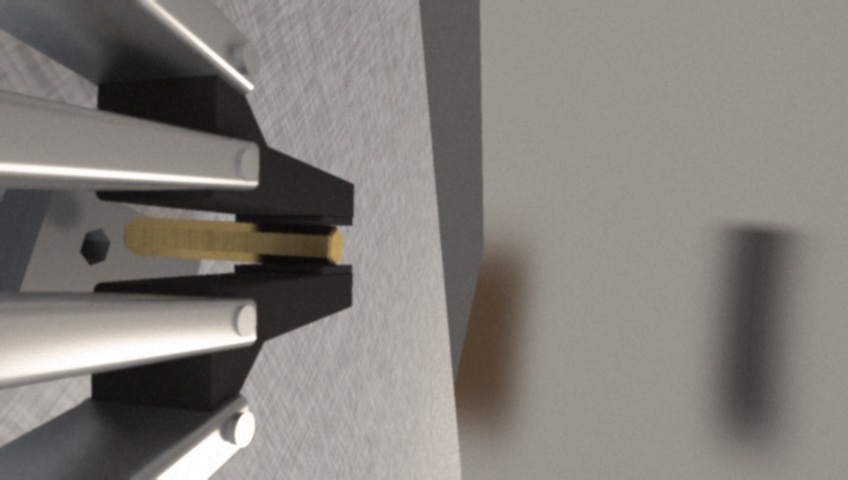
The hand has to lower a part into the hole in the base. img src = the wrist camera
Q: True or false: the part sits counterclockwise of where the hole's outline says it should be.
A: True.
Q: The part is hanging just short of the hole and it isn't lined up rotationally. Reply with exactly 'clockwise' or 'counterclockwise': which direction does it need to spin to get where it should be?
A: clockwise
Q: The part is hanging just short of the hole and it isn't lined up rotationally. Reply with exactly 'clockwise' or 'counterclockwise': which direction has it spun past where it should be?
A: counterclockwise
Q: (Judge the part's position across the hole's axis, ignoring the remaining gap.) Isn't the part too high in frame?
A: Yes
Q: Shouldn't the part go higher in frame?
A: No
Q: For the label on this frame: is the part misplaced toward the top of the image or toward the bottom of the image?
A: Top
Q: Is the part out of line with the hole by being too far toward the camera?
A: No
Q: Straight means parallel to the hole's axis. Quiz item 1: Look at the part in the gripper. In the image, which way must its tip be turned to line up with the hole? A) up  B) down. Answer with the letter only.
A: A
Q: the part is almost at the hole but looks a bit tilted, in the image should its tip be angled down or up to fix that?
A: its tip should be angled up.
